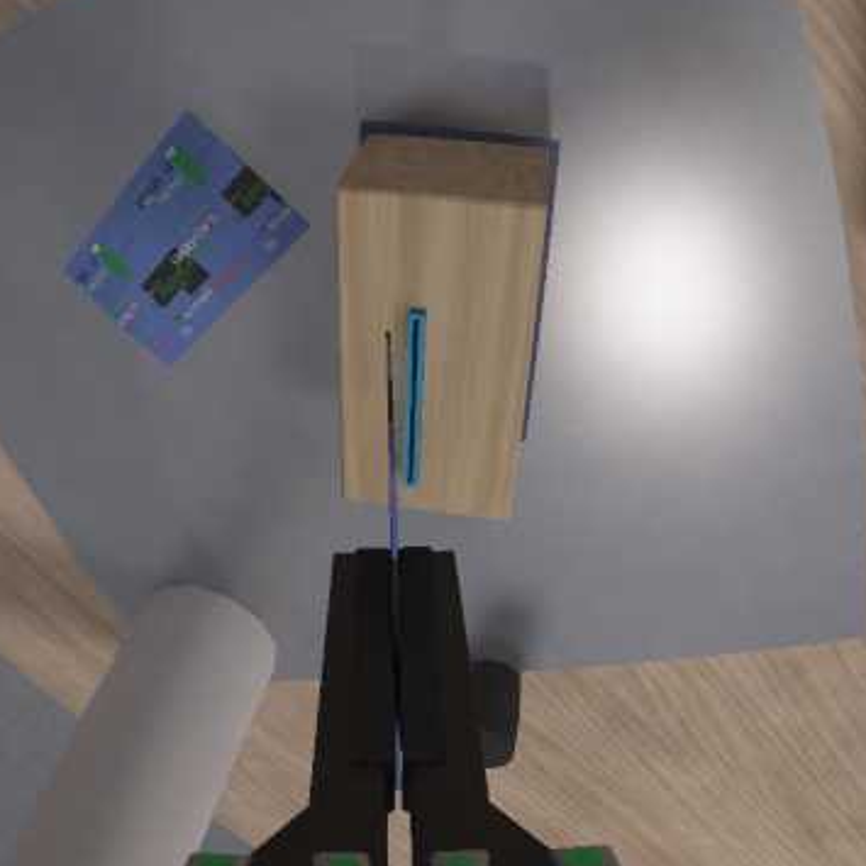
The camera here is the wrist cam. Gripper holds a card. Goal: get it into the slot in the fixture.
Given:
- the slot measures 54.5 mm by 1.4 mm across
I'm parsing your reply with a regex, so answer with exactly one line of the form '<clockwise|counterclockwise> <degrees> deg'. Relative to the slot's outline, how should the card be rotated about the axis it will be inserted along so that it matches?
clockwise 4 deg
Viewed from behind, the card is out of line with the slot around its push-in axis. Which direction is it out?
Counterclockwise
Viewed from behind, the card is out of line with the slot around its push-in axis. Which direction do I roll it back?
Clockwise
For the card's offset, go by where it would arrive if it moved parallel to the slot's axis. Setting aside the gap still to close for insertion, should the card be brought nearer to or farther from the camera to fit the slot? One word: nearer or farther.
farther
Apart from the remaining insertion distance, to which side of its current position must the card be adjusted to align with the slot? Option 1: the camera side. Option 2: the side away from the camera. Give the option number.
2
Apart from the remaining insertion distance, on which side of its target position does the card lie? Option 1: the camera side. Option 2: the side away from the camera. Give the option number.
1
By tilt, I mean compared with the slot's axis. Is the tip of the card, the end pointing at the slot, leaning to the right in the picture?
No
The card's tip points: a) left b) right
a
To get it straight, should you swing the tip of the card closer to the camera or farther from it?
closer
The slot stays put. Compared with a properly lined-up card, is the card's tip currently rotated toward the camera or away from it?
The tip is rotated 21° away from the camera.
